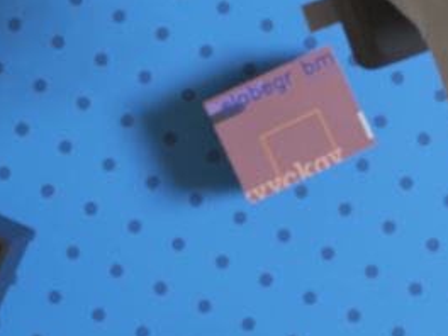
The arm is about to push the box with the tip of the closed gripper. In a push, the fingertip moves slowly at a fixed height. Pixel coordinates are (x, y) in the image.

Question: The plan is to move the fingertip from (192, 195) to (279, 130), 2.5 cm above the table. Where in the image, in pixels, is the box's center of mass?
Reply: (289, 122)

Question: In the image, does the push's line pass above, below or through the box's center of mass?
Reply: Through it

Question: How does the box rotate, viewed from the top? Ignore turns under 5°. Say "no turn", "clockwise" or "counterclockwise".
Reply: no turn
